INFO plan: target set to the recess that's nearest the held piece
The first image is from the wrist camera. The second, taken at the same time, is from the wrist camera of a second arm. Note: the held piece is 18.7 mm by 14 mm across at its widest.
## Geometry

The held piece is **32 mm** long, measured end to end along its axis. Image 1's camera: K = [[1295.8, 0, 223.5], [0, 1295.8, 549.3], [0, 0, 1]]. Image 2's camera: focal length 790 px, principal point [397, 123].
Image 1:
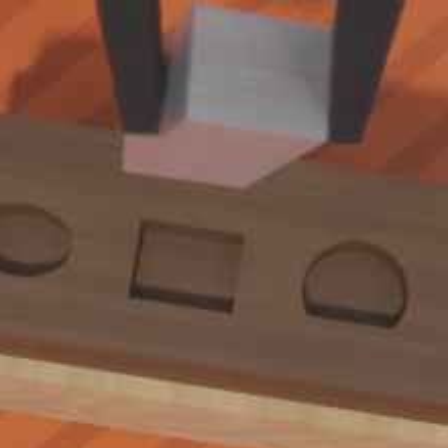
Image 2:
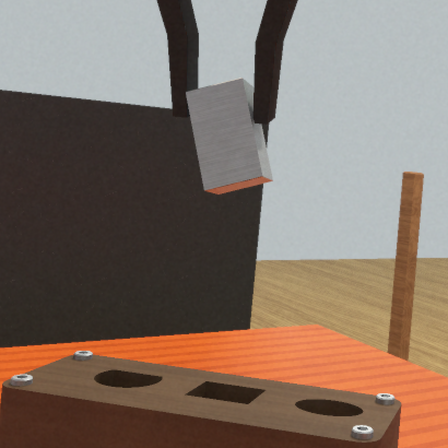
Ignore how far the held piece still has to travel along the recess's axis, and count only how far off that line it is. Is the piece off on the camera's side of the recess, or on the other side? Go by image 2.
the camera's side
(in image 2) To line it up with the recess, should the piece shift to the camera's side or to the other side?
the other side
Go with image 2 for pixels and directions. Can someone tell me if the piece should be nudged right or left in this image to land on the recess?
It should be nudged right.
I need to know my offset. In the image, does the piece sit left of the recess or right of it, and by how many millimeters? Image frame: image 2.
Left of it, 1.9 mm
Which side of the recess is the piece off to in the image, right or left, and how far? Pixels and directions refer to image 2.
Left, 1.9 mm
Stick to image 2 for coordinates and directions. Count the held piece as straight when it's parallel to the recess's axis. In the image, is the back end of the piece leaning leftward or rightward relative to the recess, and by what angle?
Leftward, 16.2°
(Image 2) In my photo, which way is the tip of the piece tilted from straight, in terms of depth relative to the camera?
Toward the camera
